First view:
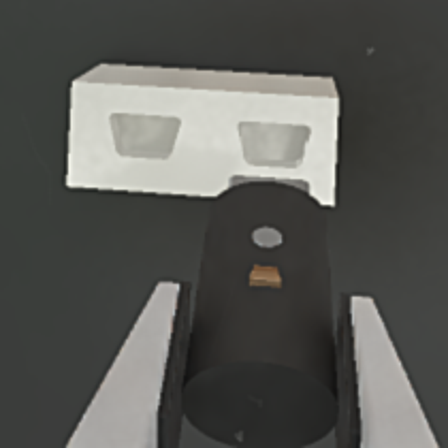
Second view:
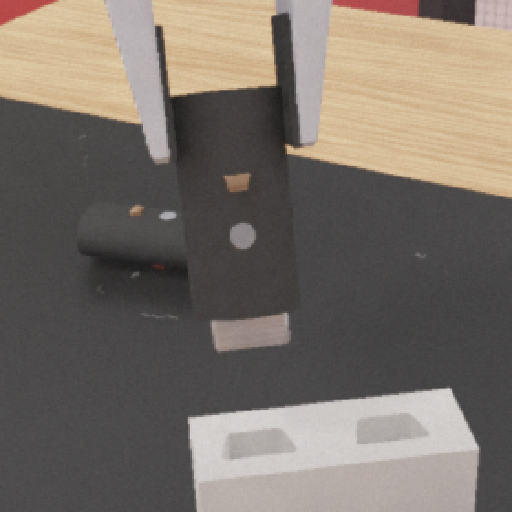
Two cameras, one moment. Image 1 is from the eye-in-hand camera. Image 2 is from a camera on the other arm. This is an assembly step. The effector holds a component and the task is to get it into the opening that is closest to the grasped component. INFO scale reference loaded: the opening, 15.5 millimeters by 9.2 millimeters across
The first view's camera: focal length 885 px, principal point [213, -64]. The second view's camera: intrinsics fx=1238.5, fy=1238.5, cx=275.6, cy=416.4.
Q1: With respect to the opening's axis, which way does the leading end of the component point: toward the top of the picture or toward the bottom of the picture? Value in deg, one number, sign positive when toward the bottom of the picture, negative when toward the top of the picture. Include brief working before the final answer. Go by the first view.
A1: Leading end at [268, 196]
30 mm back along its center line: [263, 309]
If it were straight, that would be at [262, 251]
The difference has a component of 61.7 px toward the bottom of the picture
At about 6.56 px/mm, that's 61.7 / 6.56 = 9.4 mm
Its rear end leans asin(9.4 / 30) = 18° that way, so its leading end points toward the top of the picture
Final answer: -18
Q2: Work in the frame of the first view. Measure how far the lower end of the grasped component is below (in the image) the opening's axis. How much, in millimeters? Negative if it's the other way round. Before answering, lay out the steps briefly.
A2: Leading end at [268, 196], opening at [273, 145]
Gap along the axis ≈ 21.0 mm
Pushed straight in, it lands at [271, 168]
Its miss has a component of 23.6 px toward the bottom of the picture
Scale that way ≈ 4.78 px/mm
Offset = 23.6 / 4.78 = 4.9 mm
Final answer: 4.9
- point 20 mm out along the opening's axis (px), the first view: [271, 168]
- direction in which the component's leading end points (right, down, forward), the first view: [0.08, -0.30, 0.95]
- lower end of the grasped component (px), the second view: [250, 342]
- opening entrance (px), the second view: [257, 443]
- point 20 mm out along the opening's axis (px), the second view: [252, 360]
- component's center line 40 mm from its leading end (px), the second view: [229, 137]
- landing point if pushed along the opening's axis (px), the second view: [255, 429]
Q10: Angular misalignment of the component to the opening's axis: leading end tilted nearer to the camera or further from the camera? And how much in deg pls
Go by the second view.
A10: nearer, 18°
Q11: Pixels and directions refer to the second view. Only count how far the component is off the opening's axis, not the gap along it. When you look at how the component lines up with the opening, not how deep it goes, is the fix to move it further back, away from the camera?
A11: No
